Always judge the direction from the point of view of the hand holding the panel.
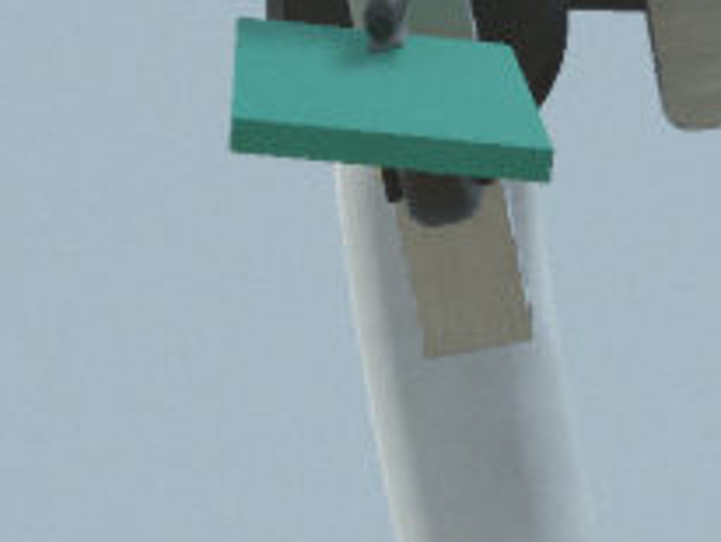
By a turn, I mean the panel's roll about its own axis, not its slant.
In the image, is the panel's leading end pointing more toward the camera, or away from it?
toward
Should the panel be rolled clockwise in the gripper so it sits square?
yes
